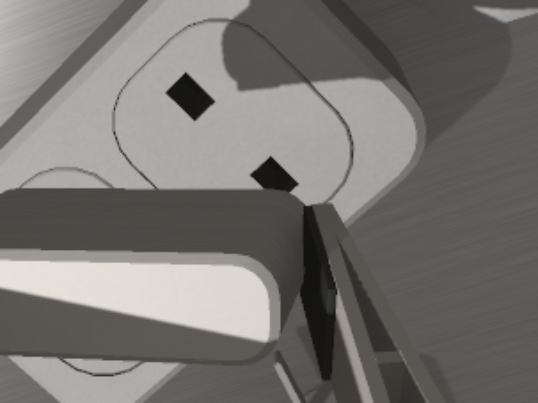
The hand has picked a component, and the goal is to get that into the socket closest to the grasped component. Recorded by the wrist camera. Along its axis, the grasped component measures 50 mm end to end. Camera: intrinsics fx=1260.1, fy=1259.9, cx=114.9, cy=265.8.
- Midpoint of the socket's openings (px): (232, 138)
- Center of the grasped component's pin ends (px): (176, 200)
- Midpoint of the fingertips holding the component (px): (107, 267)
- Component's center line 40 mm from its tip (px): (102, 282)
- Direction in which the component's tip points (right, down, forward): [0.27, -0.30, 0.91]
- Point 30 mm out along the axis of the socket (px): (233, 195)
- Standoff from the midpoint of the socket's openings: 41.4 mm
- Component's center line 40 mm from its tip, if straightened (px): (164, 314)
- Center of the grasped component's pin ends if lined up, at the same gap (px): (233, 221)
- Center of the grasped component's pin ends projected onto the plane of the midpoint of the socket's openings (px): (185, 121)
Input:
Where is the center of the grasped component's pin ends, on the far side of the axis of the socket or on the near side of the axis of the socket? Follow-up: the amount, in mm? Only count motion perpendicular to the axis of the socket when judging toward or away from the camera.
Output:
Near side, 3.0 mm
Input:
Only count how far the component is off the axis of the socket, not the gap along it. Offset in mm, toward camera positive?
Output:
3.0 mm
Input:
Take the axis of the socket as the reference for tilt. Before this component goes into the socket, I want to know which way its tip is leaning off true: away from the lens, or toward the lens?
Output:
Away from the lens
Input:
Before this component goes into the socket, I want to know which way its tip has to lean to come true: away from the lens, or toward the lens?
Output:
Toward the lens
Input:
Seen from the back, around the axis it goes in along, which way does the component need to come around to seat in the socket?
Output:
Clockwise
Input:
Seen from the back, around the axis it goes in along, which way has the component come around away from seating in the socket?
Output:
Counterclockwise
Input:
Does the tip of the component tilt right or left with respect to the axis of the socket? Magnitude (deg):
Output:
Right, 11°
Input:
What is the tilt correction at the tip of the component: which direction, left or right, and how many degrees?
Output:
Left, 11°
